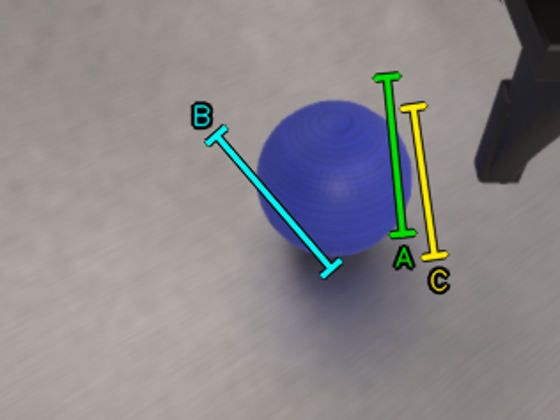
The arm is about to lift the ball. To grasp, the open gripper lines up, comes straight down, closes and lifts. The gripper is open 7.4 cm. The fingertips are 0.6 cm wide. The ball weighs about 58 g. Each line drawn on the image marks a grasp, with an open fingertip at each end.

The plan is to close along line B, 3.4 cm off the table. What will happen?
A finger catches its edge, and pushes it aside.
